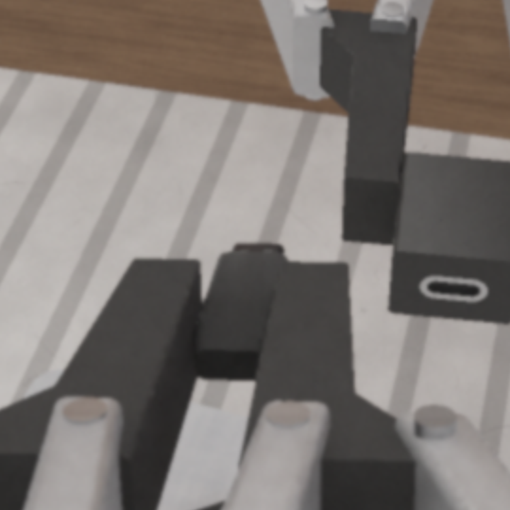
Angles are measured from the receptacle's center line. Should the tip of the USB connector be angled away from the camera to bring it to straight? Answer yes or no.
no
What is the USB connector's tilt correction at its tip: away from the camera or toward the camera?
The tip needs 22° toward the camera.
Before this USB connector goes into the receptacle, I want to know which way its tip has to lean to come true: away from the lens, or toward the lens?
Toward the lens
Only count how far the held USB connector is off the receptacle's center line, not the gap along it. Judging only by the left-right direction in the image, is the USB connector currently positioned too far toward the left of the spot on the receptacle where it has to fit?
Yes
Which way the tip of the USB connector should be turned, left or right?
It should be turned to the right.
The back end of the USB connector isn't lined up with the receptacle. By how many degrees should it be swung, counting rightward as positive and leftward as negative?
-2°
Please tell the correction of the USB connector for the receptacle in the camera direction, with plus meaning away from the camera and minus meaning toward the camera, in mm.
+5.9 mm
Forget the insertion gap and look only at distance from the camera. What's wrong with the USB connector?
Too close to the camera.
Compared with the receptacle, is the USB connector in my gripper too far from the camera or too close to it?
It's too close to the camera.
